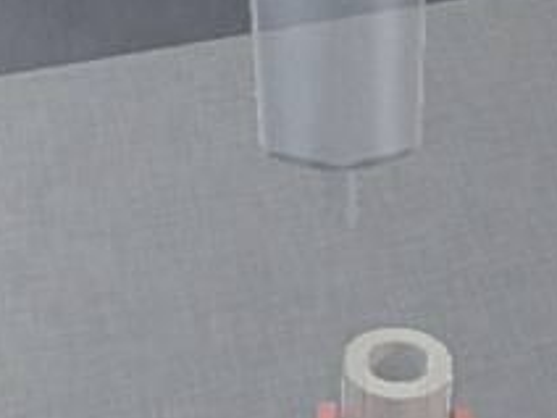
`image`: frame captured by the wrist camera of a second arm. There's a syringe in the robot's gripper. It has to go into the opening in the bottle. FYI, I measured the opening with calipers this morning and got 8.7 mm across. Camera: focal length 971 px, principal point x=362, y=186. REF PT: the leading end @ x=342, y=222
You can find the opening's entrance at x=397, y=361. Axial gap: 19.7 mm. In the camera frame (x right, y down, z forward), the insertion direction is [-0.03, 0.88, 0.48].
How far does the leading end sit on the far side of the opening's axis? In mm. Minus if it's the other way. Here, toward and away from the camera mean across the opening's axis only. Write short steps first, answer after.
Leading end at x=342, y=222, opening at x=397, y=361
Gap along the axis ≈ 19.7 mm
Pushed straight in, it lands at x=339, y=349
Its miss has a component of 9.1 px farther from the camera
Scale that way ≈ 4.8 px/mm
Offset = 9.1 / 4.8 = 1.9 mm
=> 1.9
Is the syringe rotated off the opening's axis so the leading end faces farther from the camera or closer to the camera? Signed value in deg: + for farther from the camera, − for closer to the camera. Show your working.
If it were straight, the syringe would be seen about 59° from end-on
It's seen about 61° from end-on
Its back end leans 61 - 59 = 2° farther from the camera, so its leading end points closer to the camera
=> -2
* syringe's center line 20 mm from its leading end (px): x=339, y=69
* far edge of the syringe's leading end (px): x=343, y=215
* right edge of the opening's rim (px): x=430, y=362
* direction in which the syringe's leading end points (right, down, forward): [0.01, 0.89, 0.46]
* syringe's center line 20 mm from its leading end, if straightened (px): x=345, y=71
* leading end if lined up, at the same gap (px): x=404, y=233
